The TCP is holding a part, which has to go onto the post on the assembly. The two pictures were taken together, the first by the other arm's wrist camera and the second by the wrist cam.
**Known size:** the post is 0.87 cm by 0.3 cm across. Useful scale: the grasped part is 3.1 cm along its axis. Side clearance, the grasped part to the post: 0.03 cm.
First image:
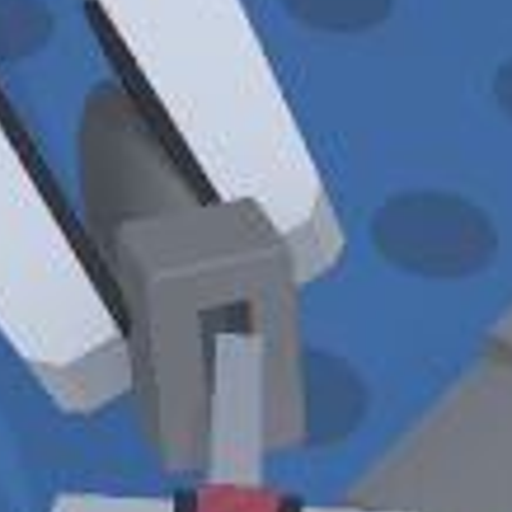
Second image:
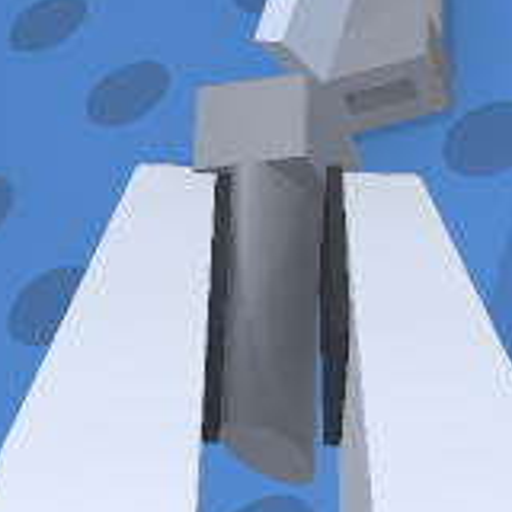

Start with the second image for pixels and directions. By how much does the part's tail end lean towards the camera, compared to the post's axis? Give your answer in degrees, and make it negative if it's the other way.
10.3

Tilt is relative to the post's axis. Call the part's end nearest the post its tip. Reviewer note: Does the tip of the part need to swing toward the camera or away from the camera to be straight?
The tip needs to swing 10.3° toward the camera.

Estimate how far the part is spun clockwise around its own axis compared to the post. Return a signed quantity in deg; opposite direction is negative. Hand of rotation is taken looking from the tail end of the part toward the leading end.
8.6

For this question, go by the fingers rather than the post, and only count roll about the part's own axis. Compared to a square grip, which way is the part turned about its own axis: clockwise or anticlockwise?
Anticlockwise

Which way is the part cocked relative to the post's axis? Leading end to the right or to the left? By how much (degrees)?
14.4° left

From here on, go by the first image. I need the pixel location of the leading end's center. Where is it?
(229, 363)

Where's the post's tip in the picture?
(235, 391)

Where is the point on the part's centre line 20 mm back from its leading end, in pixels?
(152, 237)

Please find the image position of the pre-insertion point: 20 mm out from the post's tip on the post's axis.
(237, 260)

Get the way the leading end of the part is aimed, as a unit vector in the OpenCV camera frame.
[0.34, 0.38, -0.86]

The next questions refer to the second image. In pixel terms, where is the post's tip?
(290, 62)

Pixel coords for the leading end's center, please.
(280, 118)

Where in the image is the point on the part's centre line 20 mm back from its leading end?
(273, 328)

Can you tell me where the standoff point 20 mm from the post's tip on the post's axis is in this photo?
(222, 267)

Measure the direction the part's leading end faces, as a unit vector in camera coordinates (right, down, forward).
[-0.01, -0.84, 0.54]

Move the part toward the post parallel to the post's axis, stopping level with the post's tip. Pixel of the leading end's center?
(297, 65)

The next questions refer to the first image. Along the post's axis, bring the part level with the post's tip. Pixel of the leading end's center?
(228, 400)

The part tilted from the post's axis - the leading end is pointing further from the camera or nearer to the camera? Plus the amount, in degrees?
0.9° further

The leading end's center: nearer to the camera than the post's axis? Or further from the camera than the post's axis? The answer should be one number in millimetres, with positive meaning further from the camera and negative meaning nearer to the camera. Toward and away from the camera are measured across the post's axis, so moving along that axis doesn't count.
0.7

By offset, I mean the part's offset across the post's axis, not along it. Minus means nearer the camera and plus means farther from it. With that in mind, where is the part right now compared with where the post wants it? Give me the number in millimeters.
+0.7 mm
